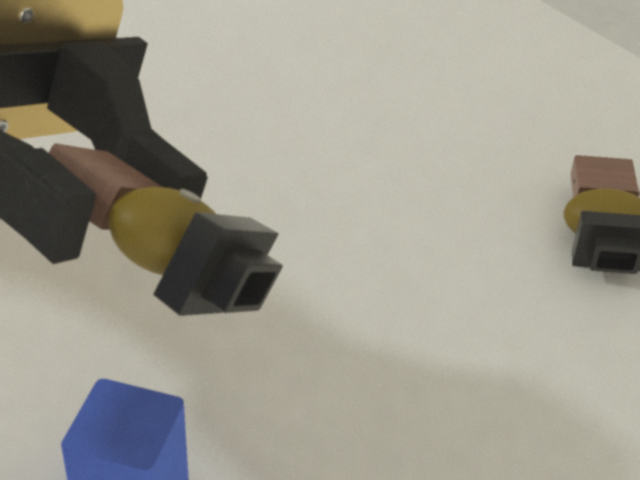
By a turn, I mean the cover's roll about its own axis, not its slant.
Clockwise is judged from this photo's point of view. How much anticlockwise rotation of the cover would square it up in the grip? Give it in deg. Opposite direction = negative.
19
